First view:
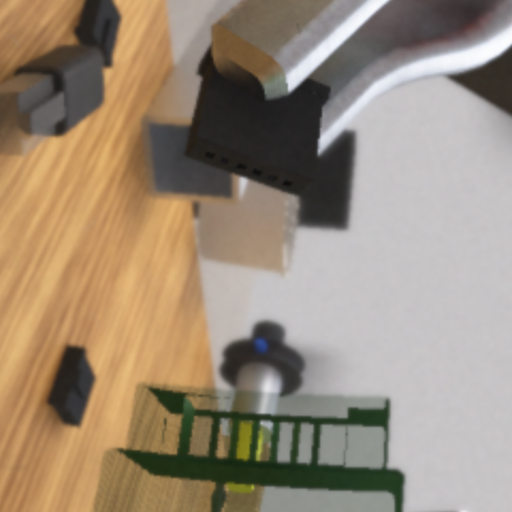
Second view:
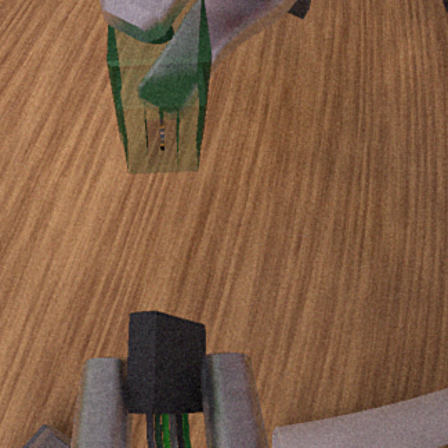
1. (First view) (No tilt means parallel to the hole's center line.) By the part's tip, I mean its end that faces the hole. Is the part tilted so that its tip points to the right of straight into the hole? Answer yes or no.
no
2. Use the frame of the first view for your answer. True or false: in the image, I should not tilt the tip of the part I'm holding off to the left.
True
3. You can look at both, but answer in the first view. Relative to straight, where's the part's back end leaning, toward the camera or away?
It's leaning away from the camera.
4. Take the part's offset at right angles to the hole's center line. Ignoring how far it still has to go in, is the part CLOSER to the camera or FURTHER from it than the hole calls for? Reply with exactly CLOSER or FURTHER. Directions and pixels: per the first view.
FURTHER
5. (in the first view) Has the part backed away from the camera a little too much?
Yes
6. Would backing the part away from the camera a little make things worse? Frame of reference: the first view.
Yes
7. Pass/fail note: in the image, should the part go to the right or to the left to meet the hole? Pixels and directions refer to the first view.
To the right
